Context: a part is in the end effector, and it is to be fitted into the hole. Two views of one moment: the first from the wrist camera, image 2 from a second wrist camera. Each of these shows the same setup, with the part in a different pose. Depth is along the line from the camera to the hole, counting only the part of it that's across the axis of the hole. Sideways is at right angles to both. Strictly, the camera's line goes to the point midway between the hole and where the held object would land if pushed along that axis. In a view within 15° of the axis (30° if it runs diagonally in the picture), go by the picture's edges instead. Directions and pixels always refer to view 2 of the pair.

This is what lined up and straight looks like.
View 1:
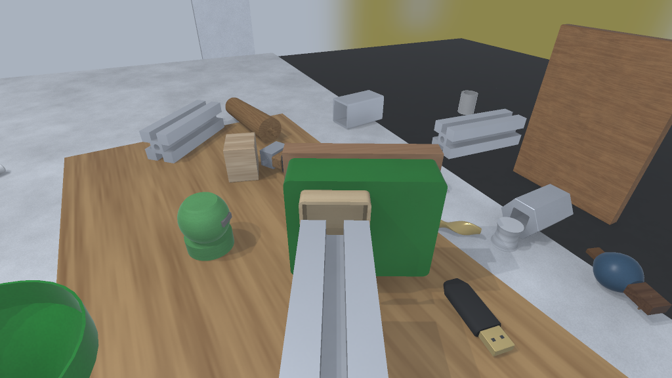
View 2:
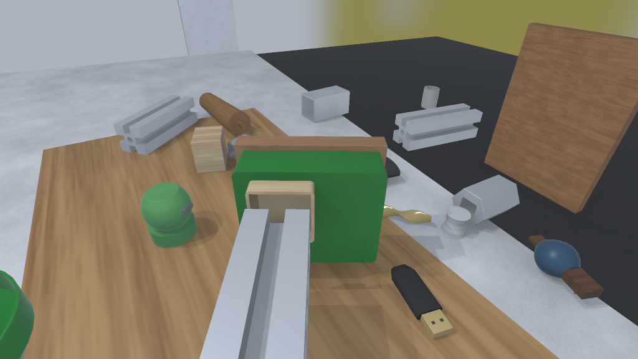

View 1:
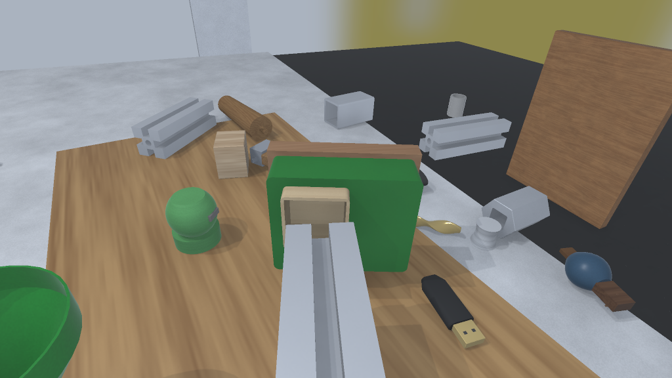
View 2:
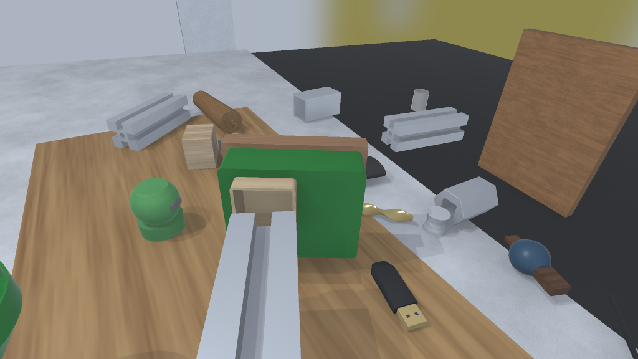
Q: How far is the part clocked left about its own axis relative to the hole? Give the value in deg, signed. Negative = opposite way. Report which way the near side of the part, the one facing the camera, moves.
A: +1
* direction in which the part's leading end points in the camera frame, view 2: [-0.08, -0.52, 0.85]

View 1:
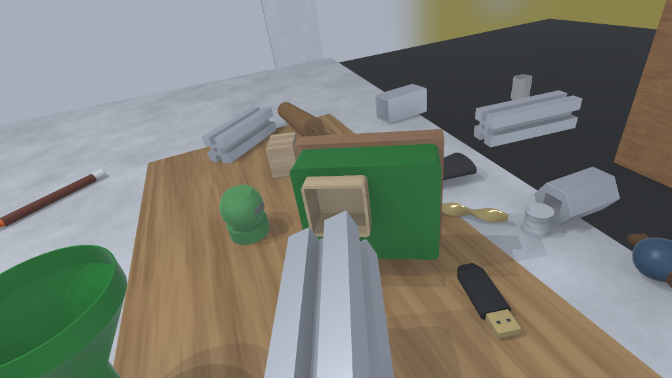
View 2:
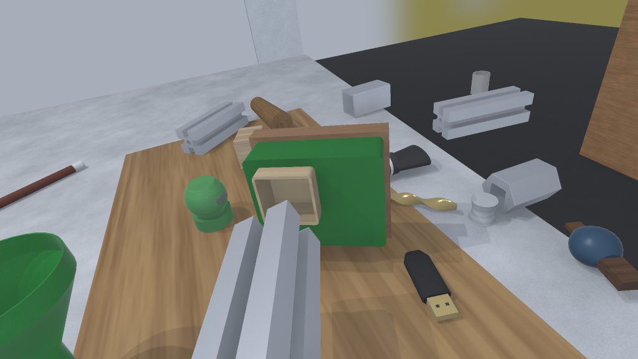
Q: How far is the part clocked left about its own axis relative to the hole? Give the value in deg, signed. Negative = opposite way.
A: +22
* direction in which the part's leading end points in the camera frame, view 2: [0.00, -0.55, 0.84]

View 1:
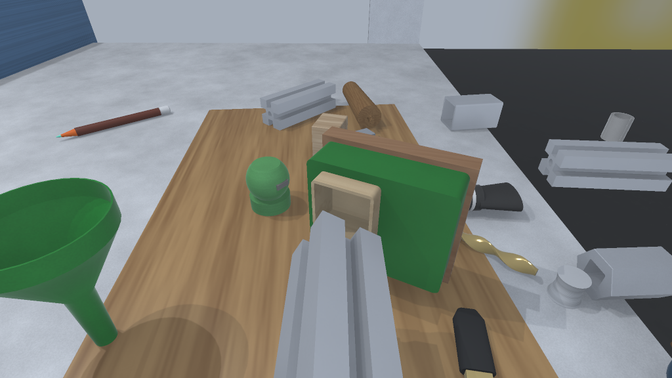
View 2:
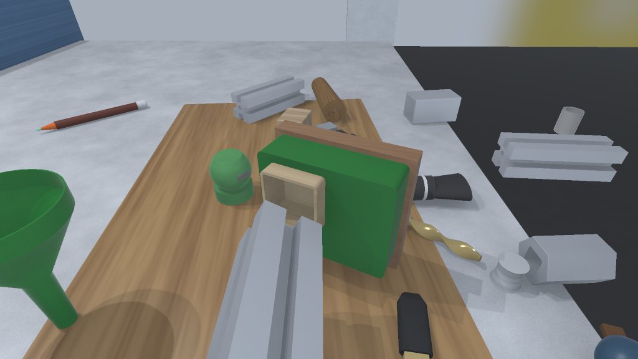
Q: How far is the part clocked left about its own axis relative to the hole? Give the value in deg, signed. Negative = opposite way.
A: -29
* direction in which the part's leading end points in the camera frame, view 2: [0.00, -0.55, 0.84]
